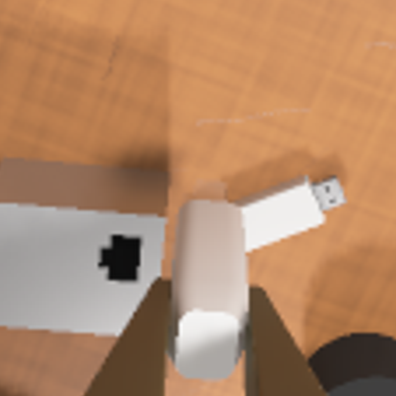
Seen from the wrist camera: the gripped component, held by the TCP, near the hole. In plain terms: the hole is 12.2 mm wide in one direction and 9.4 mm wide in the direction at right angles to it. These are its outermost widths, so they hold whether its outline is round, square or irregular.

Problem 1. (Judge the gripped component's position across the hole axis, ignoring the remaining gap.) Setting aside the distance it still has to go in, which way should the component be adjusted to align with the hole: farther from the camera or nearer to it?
Farther
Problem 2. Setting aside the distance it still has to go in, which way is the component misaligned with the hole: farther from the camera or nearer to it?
Nearer
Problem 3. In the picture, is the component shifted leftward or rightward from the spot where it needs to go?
It's shifted rightward.
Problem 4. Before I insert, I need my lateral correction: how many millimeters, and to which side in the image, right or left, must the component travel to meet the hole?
17.6 mm, left
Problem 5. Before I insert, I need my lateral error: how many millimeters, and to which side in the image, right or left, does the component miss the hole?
17.6 mm, right
